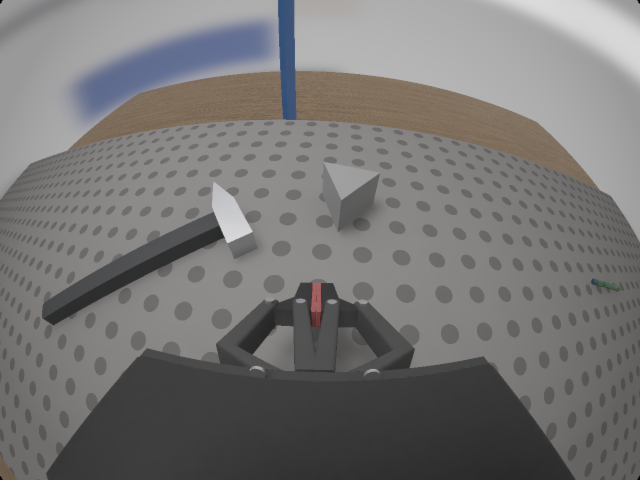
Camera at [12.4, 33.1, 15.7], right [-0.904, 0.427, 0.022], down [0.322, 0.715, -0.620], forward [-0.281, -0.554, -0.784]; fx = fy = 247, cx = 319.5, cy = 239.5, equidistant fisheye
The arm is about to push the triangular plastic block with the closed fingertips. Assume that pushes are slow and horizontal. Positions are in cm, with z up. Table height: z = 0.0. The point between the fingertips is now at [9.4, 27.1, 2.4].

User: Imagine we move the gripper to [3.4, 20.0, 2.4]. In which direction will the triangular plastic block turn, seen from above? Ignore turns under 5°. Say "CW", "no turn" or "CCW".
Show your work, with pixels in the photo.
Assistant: The push goes from [316, 289] to [346, 191].
In the photo, it goes mostly up.
The center of mass is at [346, 193]. Projected to the push's height, it's at [347, 188].
The push's line passes through the center of mass.
Pushing up, through the center of mass, slides it with almost no turn.
Answer: no turn

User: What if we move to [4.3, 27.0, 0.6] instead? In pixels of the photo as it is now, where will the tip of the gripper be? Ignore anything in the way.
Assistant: [379, 272]
